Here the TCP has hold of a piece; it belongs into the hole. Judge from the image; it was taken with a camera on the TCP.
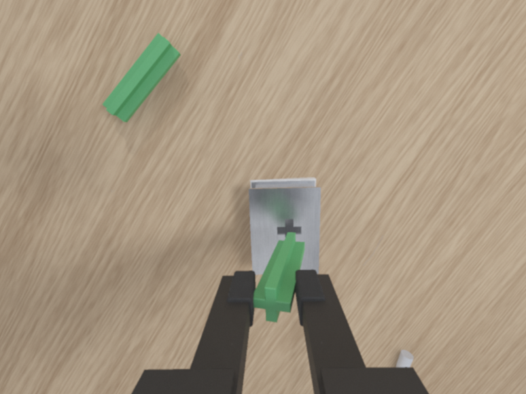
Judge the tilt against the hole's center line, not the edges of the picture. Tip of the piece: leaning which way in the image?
Right

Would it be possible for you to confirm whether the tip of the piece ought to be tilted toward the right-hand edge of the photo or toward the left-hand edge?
It ought to be tilted toward the left-hand edge.

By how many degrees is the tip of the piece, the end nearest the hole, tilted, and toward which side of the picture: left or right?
13° to the right
